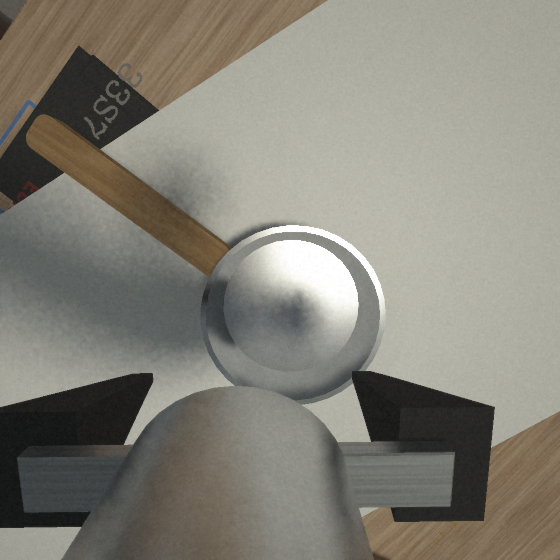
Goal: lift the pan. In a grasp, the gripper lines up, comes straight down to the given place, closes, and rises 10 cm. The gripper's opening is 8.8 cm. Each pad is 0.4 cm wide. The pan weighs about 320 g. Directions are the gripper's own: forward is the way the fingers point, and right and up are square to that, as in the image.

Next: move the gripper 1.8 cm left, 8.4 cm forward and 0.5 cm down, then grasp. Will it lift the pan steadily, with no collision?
No

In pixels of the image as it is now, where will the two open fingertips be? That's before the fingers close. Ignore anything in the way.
(167, 331) and (299, 330)

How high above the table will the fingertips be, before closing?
2.0 cm

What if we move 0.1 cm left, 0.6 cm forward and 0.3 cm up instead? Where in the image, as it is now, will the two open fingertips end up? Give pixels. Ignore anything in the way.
(155, 365) and (348, 363)

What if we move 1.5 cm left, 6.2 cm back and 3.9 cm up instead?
(6, 337) and (347, 334)

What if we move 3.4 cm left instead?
(74, 377) and (274, 375)

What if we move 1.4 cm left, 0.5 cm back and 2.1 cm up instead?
(113, 334) and (323, 333)
